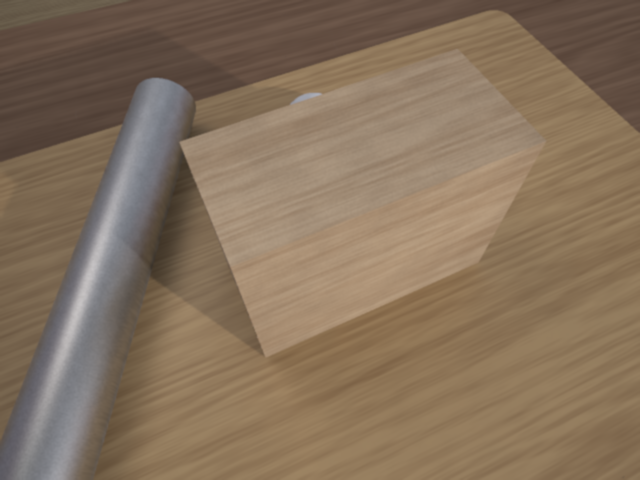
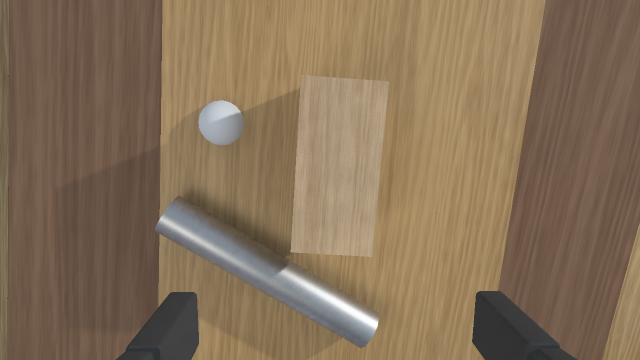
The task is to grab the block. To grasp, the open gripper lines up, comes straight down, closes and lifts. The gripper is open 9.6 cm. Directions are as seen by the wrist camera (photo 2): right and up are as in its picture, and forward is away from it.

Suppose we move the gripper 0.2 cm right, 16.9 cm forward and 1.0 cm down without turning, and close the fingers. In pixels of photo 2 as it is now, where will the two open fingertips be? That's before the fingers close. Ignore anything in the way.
(269, 252) and (390, 252)

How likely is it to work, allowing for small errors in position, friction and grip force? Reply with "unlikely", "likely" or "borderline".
unlikely
